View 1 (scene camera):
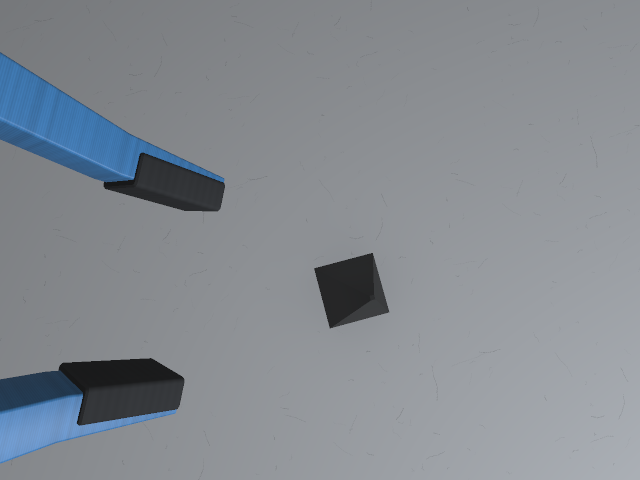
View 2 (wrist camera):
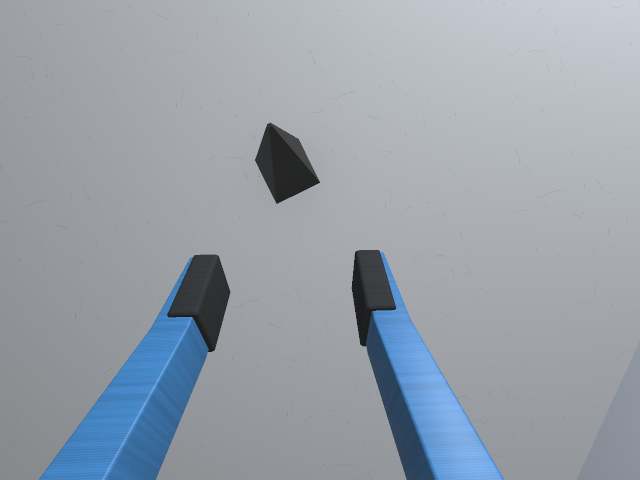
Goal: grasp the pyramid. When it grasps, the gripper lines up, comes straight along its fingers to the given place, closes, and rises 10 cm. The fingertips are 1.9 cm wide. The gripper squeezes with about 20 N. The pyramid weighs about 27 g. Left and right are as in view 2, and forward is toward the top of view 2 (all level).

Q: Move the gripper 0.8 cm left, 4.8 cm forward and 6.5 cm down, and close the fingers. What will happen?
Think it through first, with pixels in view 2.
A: Open fingertips: (246, 183) and (326, 181)
Their height above the table: 1.8 cm
Way in: clear.
The fingers overlap it by 1.3 cm from their tips.
Width at the pads: 2.5 cm
Once gripped, the pads press on it about 25° from head-on.
Weight: about 27 g
Center of mass: (284, 163)
The pads can hold that.
Answer: It's held firmly, and lifts cleanly.

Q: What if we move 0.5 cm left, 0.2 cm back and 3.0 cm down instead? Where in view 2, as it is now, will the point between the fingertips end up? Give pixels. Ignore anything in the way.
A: (285, 269)

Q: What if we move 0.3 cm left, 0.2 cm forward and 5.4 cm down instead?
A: (293, 258)

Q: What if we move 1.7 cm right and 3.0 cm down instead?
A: (328, 265)

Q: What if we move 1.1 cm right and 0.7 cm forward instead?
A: (317, 253)
